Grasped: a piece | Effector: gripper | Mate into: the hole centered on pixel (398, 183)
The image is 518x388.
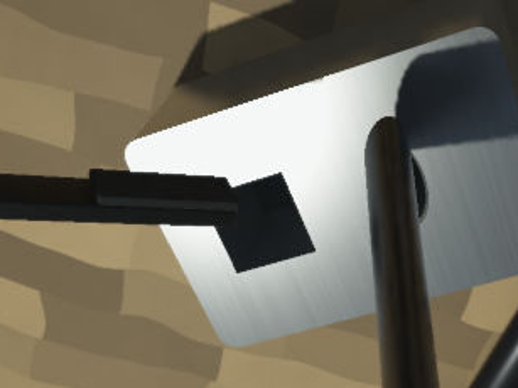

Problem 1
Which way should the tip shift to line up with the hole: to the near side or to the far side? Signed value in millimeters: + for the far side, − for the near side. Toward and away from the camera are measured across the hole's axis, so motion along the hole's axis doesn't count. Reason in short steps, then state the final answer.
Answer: Tip at [387, 153], hole at [398, 183]
Gap along the axis ≈ 16.6 mm
Pushed straight in, it lands at [393, 127]
Its miss has a component of 53.2 px to the near side
Scale that way ≈ 3.67 px/mm
Offset = 53.2 / 3.67 = 14.5 mm
=> 14.5
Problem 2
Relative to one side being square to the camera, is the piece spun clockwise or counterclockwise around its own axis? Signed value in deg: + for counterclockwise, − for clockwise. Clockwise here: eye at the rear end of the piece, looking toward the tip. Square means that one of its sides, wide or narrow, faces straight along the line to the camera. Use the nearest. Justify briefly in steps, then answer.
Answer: Across its tip, its midline runs from [368, 153] to [405, 153]
Square to the camera, that would run from [368, 155] to [405, 151]
So it's rolled about 6° clockwise
=> -6
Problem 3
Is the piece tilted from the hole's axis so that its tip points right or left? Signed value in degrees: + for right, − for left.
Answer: -12
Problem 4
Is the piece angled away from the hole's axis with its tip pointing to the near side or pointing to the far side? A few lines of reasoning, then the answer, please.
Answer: Tip at [387, 153]
50 mm back along its center line: [402, 304]
If it were straight, that would be at [363, 251]
The difference has a component of 49.9 px to the far side
At about 4.27 px/mm, that's 49.9 / 4.27 = 11.7 mm
Its rear end leans asin(11.7 / 50) = 14° that way, so its tip points to the near side
=> Near side
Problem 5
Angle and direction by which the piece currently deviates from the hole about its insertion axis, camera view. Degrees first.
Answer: 21° clockwise
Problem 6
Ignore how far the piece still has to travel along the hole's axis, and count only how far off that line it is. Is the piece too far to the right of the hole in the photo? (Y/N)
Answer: N
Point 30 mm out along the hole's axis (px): [387, 235]
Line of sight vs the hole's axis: 24°
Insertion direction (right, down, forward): [0.09, -0.60, 0.80]
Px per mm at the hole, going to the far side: 3.5
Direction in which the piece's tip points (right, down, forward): [-0.06, -0.79, 0.61]
